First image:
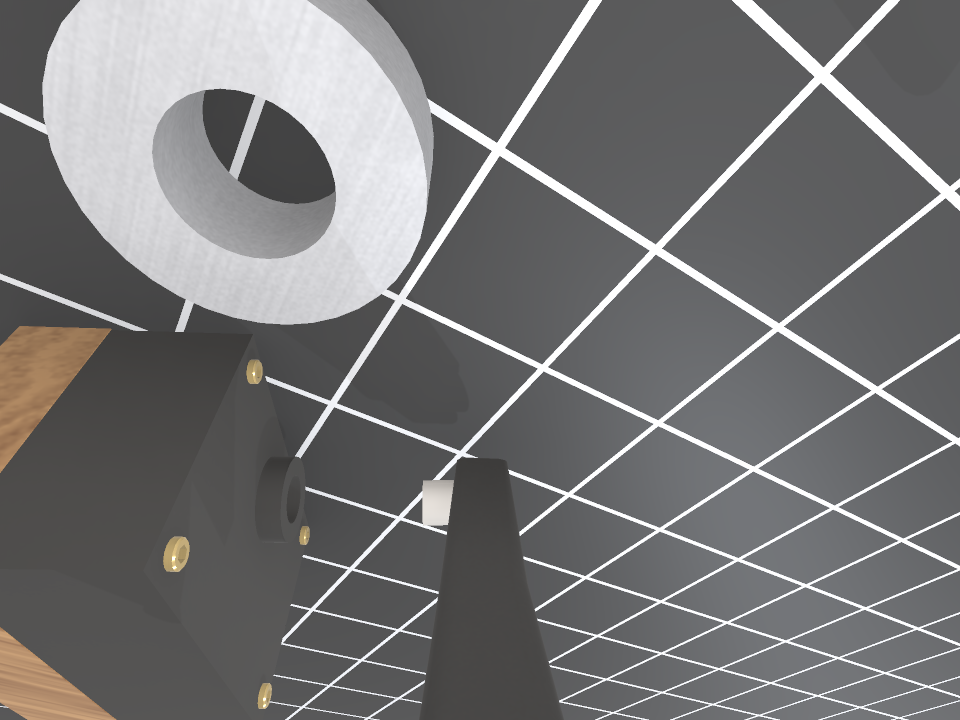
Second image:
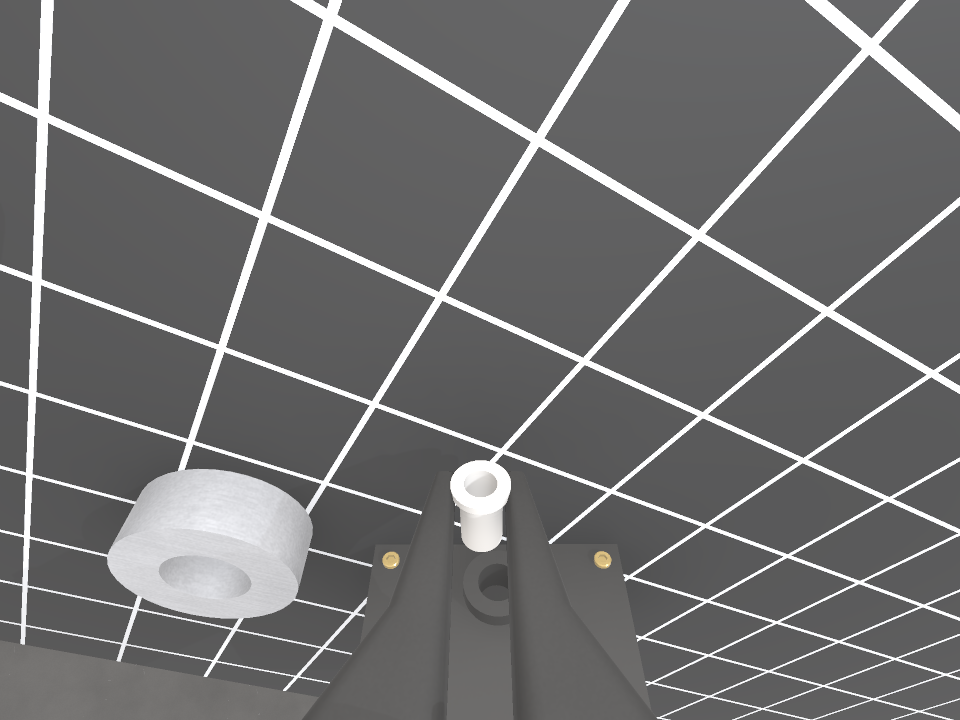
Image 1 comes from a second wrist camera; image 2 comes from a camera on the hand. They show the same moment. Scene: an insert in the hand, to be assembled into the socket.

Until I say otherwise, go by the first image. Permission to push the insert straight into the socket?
No. Swing the insert's tail end 2 degrees toward the bottom of the picture, pivoting on its tip. Shift the insert 5.5 mm away from the viewer. Then slide it straight in.
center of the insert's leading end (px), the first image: (423, 502)
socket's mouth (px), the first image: (293, 499)
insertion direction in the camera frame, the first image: [-1.00, -0.03, -0.04]
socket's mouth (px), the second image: (497, 581)
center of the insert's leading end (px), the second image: (481, 533)
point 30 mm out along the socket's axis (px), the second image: (499, 522)
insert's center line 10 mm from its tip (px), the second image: (481, 508)
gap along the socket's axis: 30.2 mm
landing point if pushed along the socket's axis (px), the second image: (481, 593)
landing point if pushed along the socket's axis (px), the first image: (286, 500)
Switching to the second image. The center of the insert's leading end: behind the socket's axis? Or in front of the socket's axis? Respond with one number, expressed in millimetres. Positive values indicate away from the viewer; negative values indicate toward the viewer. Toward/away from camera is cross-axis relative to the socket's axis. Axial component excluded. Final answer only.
-3.5
